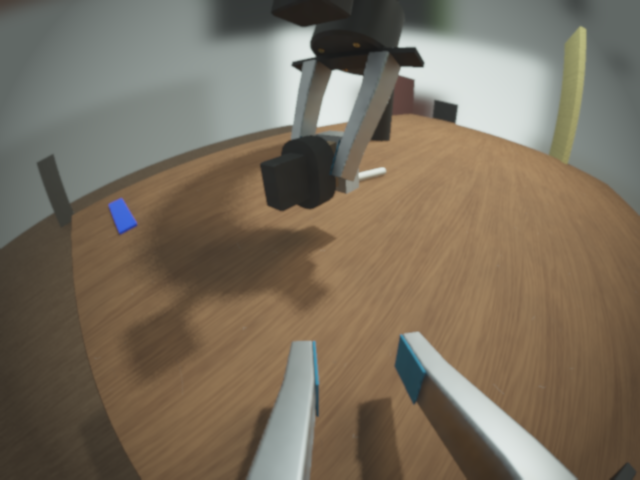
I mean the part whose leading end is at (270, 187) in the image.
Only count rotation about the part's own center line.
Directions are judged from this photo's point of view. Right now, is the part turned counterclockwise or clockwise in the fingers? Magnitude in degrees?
0.0 degrees
